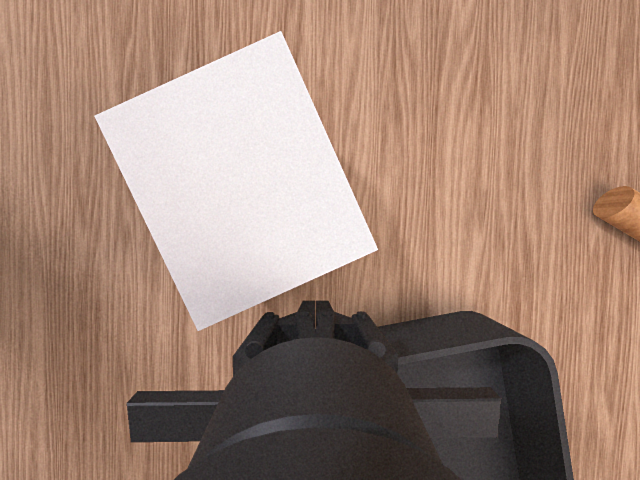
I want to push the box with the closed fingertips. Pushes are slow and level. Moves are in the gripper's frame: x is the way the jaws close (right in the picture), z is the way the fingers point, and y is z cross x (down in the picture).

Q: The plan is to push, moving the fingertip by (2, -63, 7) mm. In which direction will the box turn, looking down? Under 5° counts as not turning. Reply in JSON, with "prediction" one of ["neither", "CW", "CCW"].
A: {"prediction": "CCW"}

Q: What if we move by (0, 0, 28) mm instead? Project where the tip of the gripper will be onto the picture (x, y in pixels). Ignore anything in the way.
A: (315, 300)

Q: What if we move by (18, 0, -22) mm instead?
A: (354, 339)

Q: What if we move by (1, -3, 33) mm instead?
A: (317, 294)
